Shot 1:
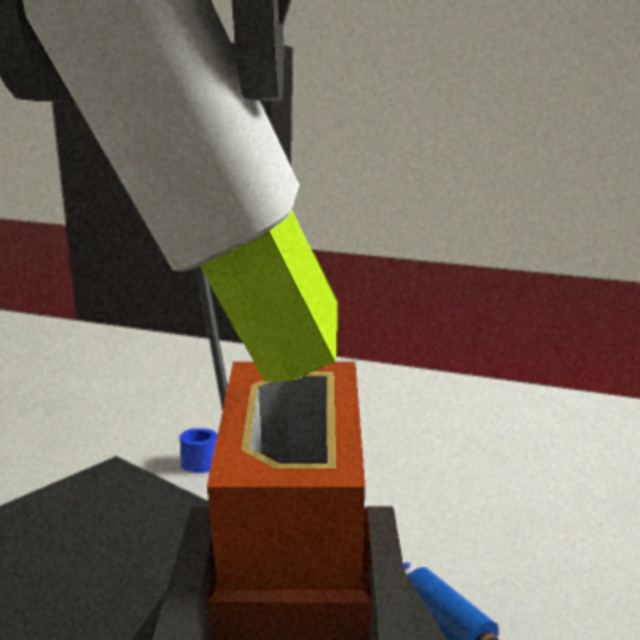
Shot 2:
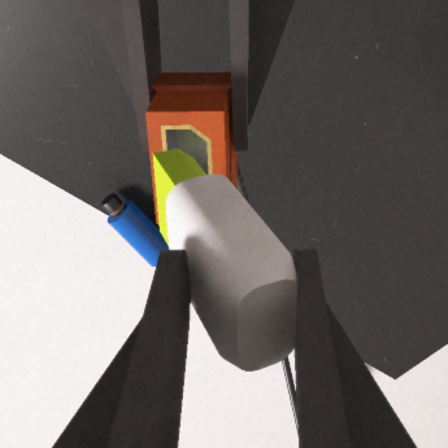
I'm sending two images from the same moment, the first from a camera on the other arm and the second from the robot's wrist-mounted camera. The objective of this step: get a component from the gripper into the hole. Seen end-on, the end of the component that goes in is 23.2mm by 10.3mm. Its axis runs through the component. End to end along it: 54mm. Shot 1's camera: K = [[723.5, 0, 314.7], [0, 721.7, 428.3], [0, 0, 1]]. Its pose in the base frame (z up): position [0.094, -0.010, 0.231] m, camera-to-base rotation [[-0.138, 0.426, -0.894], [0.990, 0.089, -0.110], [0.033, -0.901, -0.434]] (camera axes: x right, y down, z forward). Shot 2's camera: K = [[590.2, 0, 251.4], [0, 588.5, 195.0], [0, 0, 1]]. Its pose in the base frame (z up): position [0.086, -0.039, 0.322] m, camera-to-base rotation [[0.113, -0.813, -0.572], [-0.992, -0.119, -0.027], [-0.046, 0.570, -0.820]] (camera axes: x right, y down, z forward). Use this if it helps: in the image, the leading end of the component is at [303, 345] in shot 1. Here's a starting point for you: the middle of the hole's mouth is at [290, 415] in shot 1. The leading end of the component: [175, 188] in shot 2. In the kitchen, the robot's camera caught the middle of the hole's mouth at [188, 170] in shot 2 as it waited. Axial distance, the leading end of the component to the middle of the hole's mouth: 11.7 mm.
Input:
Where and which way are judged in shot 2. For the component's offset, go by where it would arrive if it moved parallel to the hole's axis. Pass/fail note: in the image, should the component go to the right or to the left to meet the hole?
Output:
To the right
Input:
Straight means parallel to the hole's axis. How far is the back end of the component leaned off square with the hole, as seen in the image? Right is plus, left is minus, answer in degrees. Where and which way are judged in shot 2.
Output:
27°
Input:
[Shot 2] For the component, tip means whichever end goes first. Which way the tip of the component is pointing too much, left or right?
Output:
It points too much to the left.
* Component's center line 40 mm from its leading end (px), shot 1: [151, 54]
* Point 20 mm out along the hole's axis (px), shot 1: [287, 289]
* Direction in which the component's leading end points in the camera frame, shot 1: [0.44, 0.80, 0.40]
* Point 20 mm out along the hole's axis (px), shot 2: [179, 203]
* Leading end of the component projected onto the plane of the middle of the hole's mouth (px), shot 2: [180, 170]
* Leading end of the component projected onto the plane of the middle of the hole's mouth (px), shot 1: [304, 415]
